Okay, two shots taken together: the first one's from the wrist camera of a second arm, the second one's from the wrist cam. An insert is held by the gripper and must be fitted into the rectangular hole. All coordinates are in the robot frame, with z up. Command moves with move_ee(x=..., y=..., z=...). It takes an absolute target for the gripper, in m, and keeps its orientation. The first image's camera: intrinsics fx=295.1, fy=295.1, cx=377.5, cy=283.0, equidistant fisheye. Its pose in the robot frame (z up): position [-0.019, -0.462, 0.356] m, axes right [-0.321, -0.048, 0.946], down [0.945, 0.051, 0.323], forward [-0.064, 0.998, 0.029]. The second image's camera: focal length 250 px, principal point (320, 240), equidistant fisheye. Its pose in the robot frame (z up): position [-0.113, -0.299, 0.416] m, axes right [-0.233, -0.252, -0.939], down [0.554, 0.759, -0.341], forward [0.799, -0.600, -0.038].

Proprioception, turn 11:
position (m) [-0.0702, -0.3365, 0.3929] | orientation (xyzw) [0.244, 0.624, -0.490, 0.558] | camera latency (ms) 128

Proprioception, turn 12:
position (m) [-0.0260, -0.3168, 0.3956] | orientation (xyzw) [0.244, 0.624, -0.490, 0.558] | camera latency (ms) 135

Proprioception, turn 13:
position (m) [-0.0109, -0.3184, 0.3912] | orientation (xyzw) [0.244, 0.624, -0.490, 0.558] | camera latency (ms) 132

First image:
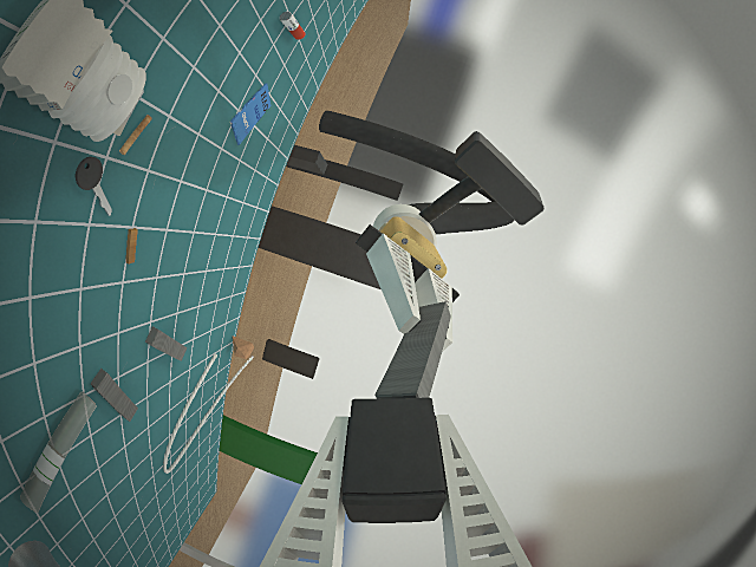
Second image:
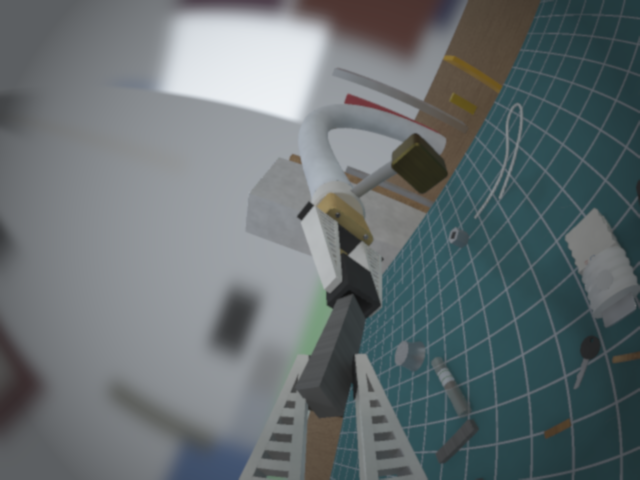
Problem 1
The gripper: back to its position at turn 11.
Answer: move_ee(x=-0.0702, y=-0.3365, z=0.3929)
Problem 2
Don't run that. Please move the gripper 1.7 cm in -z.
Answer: move_ee(x=-0.0109, y=-0.3184, z=0.3742)
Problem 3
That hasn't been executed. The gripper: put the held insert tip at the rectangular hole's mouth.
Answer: move_ee(x=-0.0074, y=-0.3228, z=0.3891)
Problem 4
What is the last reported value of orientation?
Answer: [0.244, 0.624, -0.490, 0.558]
